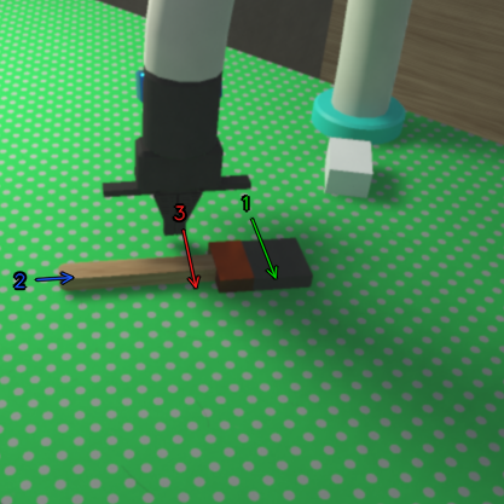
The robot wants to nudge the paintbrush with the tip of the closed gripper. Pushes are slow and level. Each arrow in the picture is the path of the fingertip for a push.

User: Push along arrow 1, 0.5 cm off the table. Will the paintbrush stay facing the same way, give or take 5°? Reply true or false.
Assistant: false
